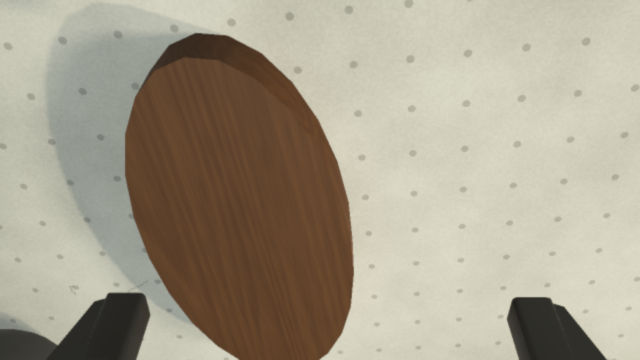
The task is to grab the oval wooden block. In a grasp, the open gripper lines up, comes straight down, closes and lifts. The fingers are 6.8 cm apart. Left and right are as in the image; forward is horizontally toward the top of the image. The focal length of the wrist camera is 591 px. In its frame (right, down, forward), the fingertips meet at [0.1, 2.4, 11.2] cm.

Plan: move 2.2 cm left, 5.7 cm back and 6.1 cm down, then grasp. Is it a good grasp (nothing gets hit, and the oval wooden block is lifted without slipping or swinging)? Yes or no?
Yes
